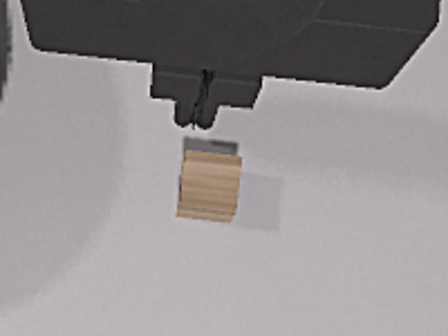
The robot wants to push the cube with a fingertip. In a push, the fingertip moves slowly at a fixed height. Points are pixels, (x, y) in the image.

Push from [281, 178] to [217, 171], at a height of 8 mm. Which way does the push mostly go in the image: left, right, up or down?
left

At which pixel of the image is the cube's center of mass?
[208, 187]

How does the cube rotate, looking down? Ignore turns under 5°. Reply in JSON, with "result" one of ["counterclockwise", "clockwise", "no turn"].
{"result": "counterclockwise"}
